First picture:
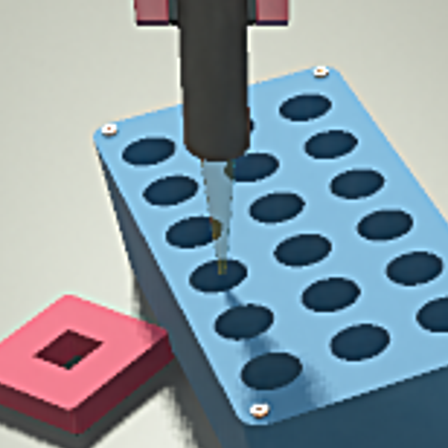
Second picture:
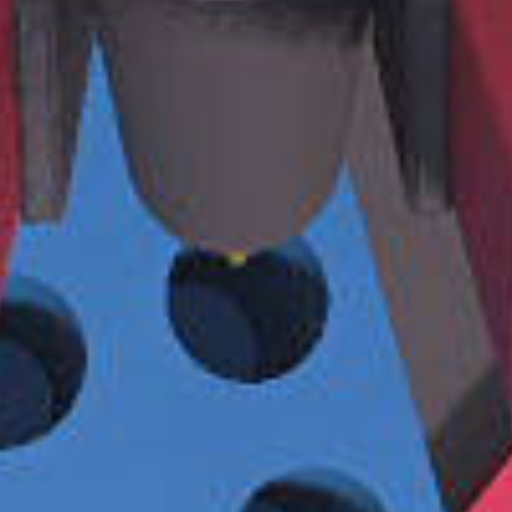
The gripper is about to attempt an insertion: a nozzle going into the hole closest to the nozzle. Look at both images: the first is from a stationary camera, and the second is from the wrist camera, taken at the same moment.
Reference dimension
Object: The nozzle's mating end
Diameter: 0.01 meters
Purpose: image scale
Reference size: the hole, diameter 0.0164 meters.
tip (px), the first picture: (222, 272)
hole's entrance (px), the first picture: (218, 275)
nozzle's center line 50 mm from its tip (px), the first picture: (216, 120)
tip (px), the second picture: (236, 253)
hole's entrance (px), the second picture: (247, 297)
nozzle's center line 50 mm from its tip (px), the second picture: (234, 118)
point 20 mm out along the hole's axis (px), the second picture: (285, 260)
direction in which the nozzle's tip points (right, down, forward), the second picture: [0.00, 0.43, 0.90]
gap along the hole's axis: 3.5 mm
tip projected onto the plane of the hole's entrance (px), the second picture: (231, 260)
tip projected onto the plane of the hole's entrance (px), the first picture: (224, 282)
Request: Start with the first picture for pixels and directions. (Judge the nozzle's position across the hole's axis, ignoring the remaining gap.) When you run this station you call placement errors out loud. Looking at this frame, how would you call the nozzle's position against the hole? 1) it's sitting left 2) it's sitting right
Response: 2
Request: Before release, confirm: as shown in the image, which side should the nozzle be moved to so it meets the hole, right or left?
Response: Left
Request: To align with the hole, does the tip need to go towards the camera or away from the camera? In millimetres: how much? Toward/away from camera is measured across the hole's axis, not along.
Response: away, 3.7 mm
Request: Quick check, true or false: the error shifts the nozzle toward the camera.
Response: True
